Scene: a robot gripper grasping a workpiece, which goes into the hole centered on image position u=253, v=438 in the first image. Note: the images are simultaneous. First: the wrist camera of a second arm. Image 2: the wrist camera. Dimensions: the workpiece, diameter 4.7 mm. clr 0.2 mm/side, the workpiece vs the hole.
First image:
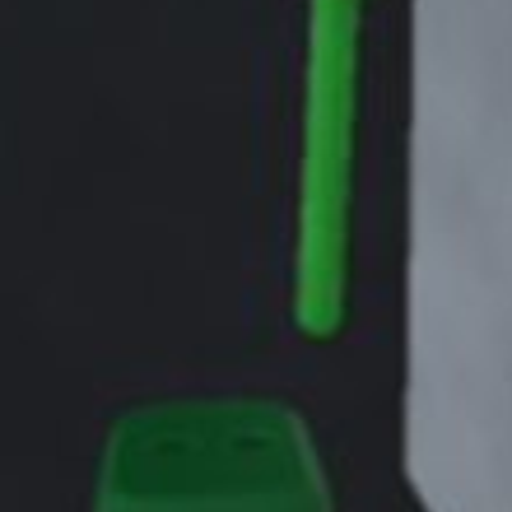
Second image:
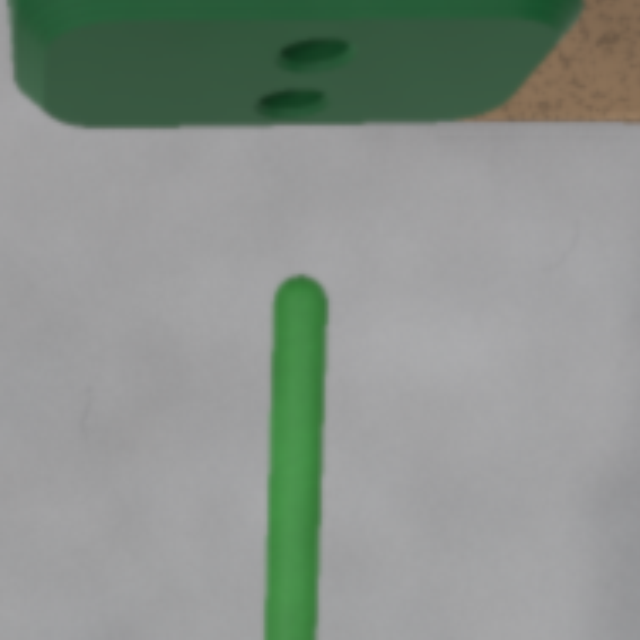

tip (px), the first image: (317, 333)
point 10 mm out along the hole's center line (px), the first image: (246, 351)
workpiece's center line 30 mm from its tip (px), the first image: (331, 76)
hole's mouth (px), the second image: (292, 104)
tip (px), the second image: (301, 275)
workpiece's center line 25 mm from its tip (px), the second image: (292, 569)
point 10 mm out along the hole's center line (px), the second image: (302, 232)
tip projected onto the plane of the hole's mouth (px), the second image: (291, 141)
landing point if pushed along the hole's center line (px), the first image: (325, 431)

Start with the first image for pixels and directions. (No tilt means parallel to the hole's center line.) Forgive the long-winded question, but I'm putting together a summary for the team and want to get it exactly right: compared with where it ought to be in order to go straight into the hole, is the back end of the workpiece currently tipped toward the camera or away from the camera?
Toward

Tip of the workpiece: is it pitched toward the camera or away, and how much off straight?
Away, 5°

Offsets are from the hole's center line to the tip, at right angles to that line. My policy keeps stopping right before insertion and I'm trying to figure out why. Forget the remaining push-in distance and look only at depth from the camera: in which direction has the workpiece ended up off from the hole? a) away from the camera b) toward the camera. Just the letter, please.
a

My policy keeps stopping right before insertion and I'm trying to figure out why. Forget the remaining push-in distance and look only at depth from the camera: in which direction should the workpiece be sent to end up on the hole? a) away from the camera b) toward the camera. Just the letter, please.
b

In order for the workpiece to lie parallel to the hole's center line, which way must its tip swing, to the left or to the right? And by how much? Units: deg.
right, 7 degrees

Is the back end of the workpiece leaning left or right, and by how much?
Right, 7°
